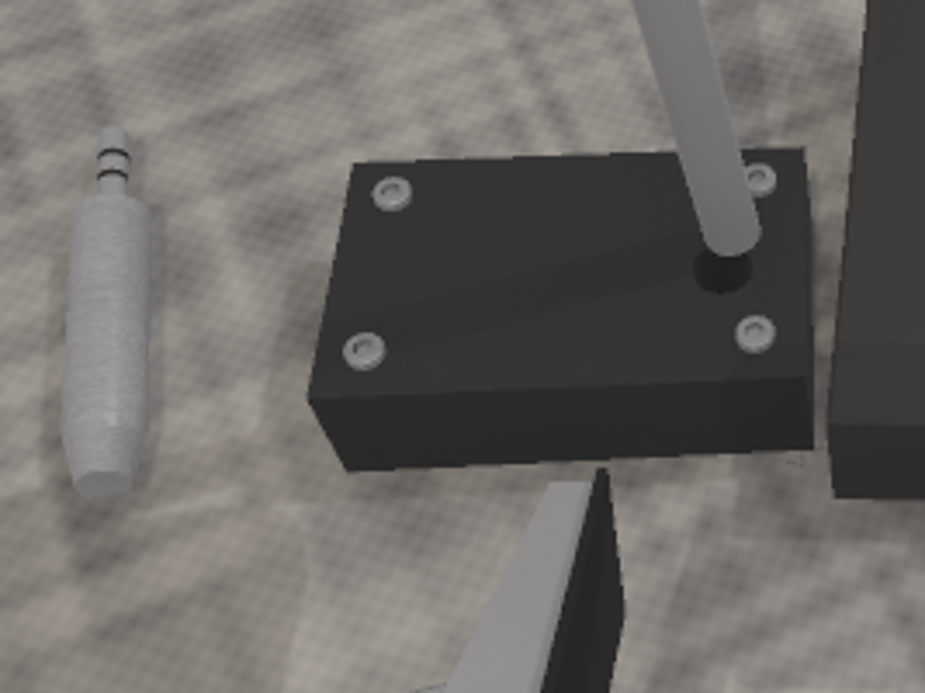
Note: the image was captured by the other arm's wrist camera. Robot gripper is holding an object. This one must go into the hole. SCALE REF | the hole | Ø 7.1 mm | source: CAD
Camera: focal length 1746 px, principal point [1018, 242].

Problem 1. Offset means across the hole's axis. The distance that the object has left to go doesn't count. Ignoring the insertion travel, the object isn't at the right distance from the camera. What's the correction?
Bring it closer to the camera.
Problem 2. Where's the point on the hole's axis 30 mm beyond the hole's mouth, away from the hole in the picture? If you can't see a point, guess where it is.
[692, 93]
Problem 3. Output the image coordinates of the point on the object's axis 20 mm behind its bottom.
[699, 119]
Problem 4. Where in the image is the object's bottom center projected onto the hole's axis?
[721, 260]
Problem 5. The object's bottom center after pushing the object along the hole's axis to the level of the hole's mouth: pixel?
[733, 241]
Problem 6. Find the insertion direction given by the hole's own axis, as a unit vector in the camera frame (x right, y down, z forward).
[-0.03, 0.60, 0.80]
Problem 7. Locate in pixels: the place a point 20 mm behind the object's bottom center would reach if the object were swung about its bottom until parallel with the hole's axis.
[714, 119]
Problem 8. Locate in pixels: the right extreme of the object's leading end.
[760, 227]
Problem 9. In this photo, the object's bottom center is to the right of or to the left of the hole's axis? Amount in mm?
2 mm right
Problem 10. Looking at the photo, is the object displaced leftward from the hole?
No
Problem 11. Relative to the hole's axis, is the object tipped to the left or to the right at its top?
left
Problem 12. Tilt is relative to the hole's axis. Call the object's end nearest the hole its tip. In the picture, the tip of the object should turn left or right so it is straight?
left
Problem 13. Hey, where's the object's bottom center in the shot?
[732, 233]
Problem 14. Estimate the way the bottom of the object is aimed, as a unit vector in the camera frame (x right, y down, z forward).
[0.04, 0.60, 0.80]
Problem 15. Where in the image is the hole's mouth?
[723, 268]
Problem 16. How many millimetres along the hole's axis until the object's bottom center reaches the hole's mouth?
2 mm
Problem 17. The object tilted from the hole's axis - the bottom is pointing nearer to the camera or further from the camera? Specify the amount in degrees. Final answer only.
1 degree nearer
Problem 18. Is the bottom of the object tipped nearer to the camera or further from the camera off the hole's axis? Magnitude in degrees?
1 degree nearer
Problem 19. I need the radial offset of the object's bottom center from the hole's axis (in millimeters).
4
